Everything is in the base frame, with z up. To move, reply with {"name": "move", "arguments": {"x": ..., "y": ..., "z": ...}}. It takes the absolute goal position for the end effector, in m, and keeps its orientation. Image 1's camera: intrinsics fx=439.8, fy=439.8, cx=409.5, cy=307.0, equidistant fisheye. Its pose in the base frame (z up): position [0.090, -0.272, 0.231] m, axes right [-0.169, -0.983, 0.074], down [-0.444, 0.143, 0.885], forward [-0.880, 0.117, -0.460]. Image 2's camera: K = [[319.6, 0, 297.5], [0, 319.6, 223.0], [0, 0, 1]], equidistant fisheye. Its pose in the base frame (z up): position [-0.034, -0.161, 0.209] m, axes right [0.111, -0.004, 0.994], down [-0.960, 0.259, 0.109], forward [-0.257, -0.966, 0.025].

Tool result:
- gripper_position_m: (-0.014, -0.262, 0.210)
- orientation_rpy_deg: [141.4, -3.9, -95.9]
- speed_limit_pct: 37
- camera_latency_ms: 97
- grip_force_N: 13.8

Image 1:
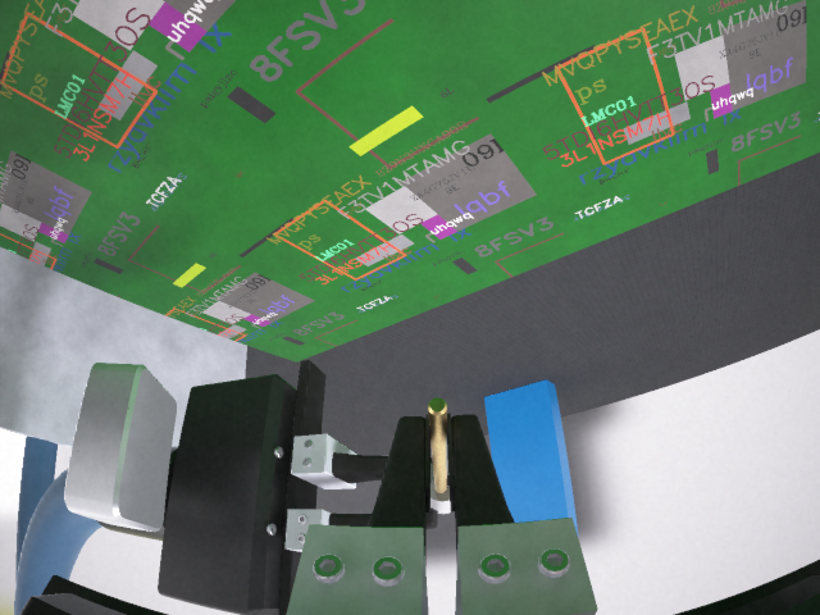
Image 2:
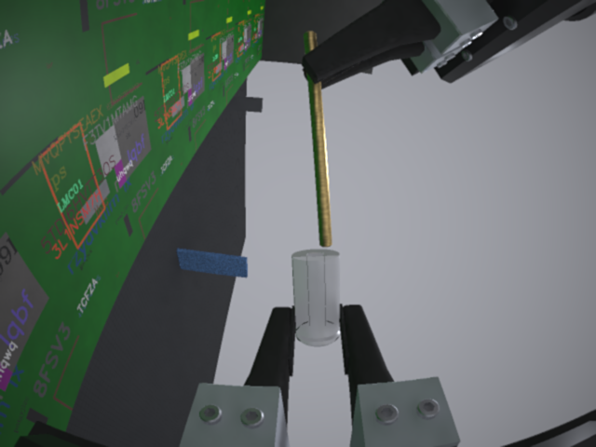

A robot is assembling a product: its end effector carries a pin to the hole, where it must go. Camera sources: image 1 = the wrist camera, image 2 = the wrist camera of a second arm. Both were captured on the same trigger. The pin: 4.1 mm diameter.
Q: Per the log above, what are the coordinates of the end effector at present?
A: (-0.014, -0.262, 0.210)
